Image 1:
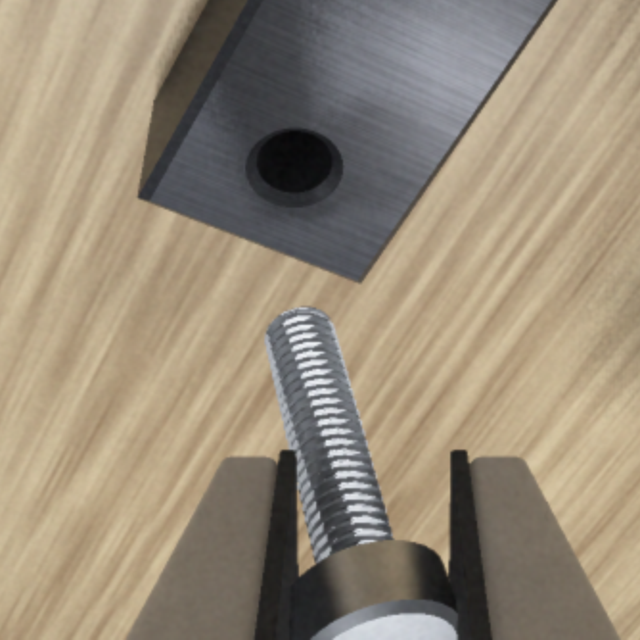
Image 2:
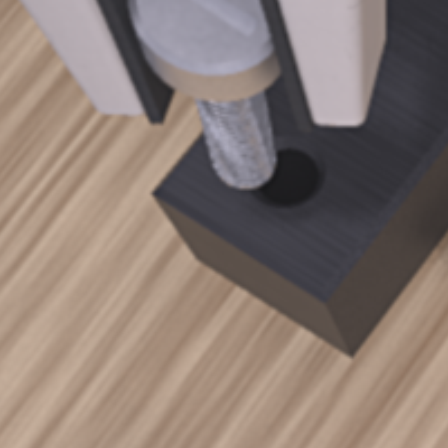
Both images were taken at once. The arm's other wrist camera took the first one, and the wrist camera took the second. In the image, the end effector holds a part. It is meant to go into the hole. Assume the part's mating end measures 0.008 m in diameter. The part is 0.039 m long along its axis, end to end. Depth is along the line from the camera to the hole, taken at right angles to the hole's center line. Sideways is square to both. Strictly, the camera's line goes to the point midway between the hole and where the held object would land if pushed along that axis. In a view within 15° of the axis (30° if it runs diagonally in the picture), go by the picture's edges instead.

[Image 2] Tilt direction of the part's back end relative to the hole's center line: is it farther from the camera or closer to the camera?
Closer

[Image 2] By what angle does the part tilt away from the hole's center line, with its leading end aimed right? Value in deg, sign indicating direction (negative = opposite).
-6

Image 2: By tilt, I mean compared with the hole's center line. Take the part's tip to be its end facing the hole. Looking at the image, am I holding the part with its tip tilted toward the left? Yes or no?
Yes

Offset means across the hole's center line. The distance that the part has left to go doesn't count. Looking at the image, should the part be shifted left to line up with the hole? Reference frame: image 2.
No

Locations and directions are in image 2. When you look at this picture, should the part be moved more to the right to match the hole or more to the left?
right

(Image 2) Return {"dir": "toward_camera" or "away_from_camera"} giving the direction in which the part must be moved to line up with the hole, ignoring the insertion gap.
{"dir": "away_from_camera"}

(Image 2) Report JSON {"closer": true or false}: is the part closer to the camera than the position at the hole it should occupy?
{"closer": true}
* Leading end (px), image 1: (298, 329)
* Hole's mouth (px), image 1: (294, 168)
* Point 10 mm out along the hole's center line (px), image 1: (295, 220)
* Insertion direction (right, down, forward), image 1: [-0.06, -0.51, 0.86]
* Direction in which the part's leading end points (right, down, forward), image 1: [-0.24, -0.57, 0.79]
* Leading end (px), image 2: (244, 160)
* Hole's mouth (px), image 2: (285, 172)
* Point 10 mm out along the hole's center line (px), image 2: (268, 135)
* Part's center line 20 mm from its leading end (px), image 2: (228, 87)
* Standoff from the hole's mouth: 18.4 mm
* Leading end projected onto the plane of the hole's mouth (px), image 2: (277, 226)
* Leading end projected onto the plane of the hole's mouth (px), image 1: (297, 226)

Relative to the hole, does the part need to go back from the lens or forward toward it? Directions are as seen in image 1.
Forward toward the lens, 8.8 mm.

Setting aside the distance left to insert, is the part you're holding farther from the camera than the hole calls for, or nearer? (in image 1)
Farther
